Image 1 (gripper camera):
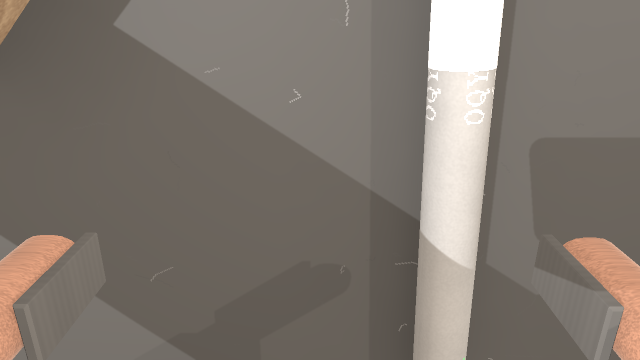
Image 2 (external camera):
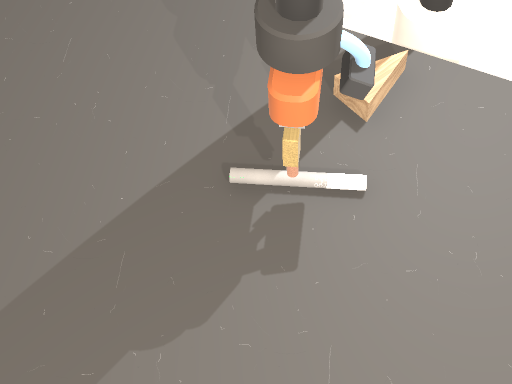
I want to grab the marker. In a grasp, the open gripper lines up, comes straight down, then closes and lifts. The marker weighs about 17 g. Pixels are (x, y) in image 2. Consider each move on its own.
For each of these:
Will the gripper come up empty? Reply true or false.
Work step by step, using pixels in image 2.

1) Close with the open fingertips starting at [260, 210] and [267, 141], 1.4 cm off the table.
Way in: clear.
The fingers overlap it by 0.2 cm from their tips.
They meet a corner or a slope.
That's too steep for friction to hold.
Answer: true

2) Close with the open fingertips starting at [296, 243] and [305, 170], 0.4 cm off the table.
Way in: clear.
The fingers overlap it by 1.2 cm from their tips.
Width at the pads: 1.6 cm
Once gripped, the pads press on it head-on.
Weight: about 17 g
Center of mass: [298, 178], 0.6 cm horizontally from the middle of where it's gripped
The pads can hold that.
Answer: false

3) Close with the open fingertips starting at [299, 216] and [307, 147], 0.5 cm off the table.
Way in: clear.
The fingers overlap it by 1.1 cm from their tips.
Width at the pads: 1.5 cm
Once gripped, the pads press on it head-on.
Weight: about 17 g
Center of mass: [298, 178], 0.6 cm horizontally from the middle of where it's gripped
The pads can hold that.
Answer: false
